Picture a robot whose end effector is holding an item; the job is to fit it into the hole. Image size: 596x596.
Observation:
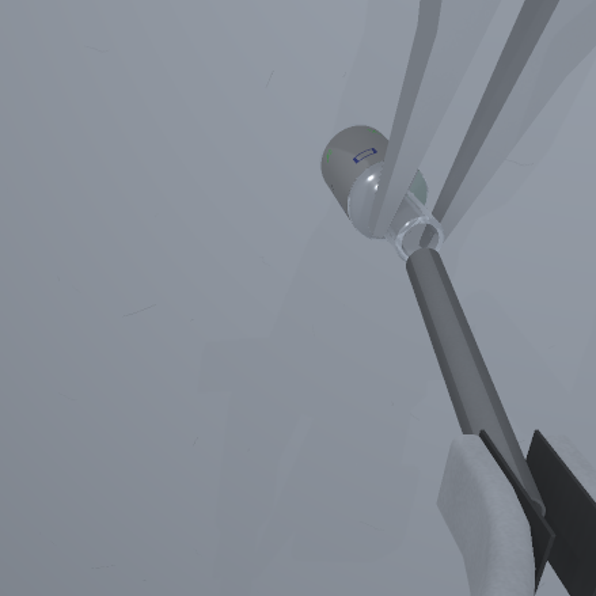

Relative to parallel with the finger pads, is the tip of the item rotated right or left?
right
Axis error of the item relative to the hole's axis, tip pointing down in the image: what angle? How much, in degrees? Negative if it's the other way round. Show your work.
Tip at [423, 263]
50 mm back along its center line: [462, 367]
If it were straight, that would be at [486, 344]
The difference has a component of 24.1 px down in the image
At about 4.09 px/mm, that's 24.1 / 4.09 = 5.9 mm
Its rear end leans asin(5.9 / 50) = 7° that way, so its tip points up in the image
=> -7
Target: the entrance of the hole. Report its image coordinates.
[420, 241]
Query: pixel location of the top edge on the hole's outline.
[423, 223]
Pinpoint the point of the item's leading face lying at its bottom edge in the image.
[419, 278]
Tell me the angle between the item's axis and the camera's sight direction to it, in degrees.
30°
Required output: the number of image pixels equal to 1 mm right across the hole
3.4
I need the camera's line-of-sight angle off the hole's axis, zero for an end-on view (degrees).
26°
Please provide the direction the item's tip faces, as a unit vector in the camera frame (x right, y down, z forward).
[0.06, -0.65, 0.76]
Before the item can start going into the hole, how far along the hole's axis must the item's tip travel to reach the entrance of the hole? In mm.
18.8 mm
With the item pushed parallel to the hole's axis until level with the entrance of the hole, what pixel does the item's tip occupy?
[405, 240]
